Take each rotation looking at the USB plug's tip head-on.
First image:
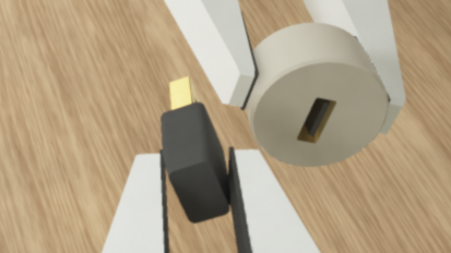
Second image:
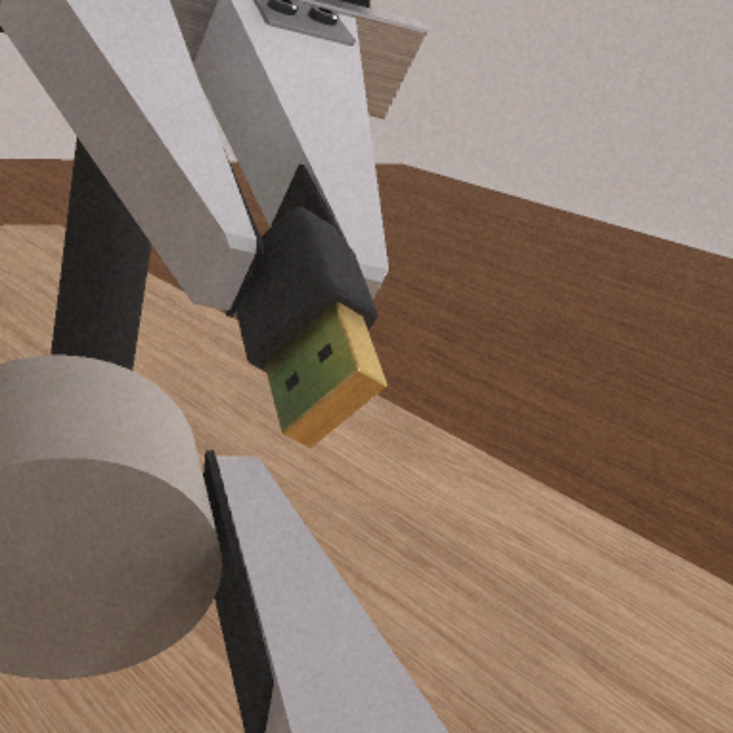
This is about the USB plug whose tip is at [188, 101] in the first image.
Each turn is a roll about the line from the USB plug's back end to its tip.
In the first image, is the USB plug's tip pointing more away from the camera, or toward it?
Away
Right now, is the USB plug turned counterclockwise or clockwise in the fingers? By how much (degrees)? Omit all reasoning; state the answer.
Clockwise, 18.6°
